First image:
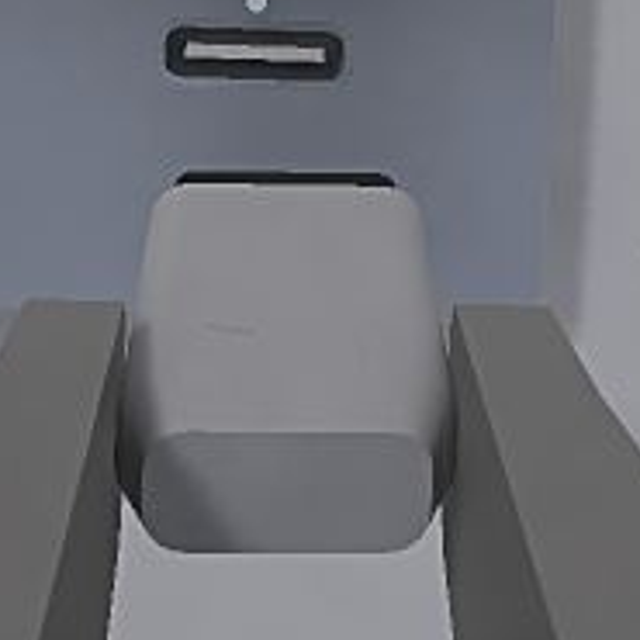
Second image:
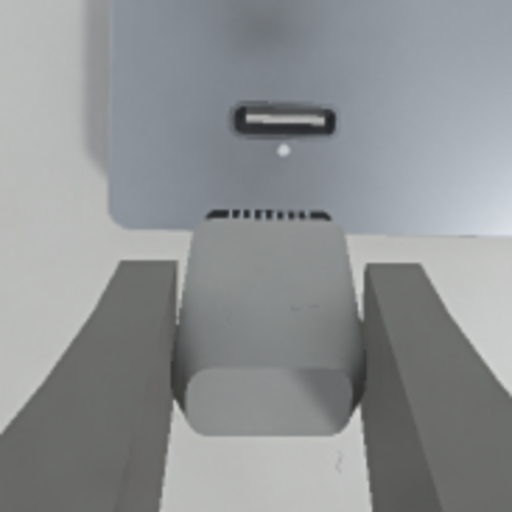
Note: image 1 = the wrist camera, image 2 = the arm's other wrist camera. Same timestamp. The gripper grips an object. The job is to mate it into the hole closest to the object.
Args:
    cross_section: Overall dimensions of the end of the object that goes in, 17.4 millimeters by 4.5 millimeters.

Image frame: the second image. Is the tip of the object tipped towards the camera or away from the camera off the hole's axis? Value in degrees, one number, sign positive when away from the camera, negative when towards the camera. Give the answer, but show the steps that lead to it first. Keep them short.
If it were straight, the object would be seen about 26° from end-on
It's seen about 22° from end-on
Its back end leans 26 - 22 = 4° towards the camera, so its tip points away from the camera
=> 4
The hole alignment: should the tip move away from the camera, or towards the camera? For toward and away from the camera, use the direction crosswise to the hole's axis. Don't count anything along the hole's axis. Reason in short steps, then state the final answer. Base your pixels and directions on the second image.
The second image: tip at (268, 225), hole at (285, 121)
The first image: tip at (285, 198), hole at (254, 54)
Let g be the gap along the axis, d the offset away from the second image's camera, and s the offset to the right in the second image
s ≈ -3.4 mm
In the second image it looks 14.1 mm out along the axis: 0.36 g + 0.93 d + 0.02 s = 14.1
In the first image it looks 11.0 mm out along the axis: 0.21 g - 0.97 d + 0.15 s = 11.0
Solving: g = 44.9 mm, d = -2.1 mm
=> away
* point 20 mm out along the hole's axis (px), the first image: (249, 99)
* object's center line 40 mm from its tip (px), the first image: (287, 437)
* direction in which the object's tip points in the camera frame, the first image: [-0.08, -0.17, 0.98]
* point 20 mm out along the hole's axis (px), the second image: (288, 165)
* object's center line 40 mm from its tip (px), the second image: (269, 369)
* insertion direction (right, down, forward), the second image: [-0.09, -0.24, 0.97]
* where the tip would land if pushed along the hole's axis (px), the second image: (265, 110)
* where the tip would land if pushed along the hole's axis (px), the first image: (288, 73)
